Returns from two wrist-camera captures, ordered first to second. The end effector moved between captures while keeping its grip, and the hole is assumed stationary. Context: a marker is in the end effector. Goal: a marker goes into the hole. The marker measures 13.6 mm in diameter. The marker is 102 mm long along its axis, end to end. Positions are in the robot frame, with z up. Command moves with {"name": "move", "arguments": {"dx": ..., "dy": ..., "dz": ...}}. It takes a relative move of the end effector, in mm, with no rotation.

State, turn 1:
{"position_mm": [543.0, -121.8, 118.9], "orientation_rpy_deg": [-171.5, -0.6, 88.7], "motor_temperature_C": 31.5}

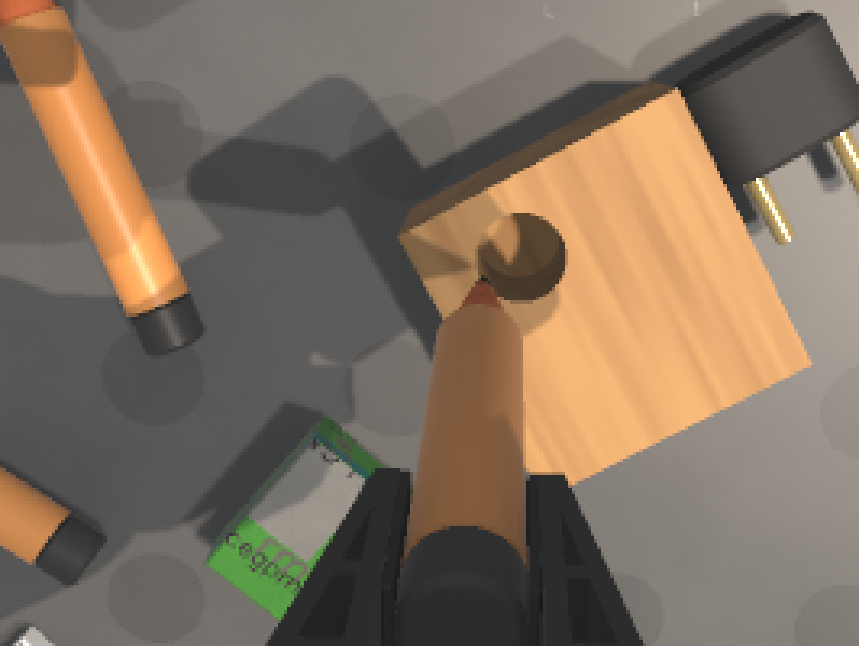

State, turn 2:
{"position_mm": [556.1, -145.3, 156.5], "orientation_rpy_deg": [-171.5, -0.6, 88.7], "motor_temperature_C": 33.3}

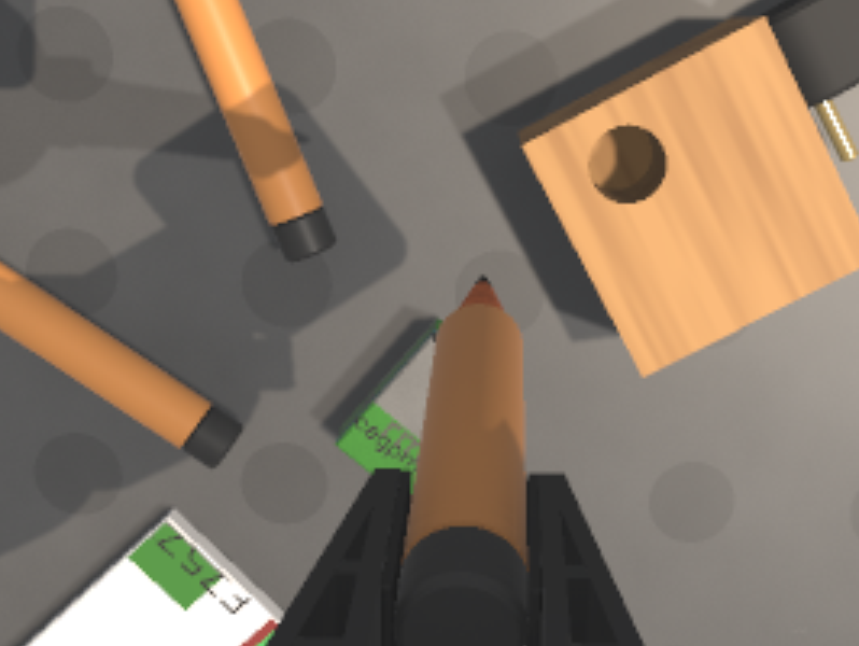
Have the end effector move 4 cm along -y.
{"name": "move", "arguments": {"dx": 0.0, "dy": -40.0, "dz": 0.0}}
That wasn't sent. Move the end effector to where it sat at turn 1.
{"name": "move", "arguments": {"dx": -13.1, "dy": 23.5, "dz": -37.6}}
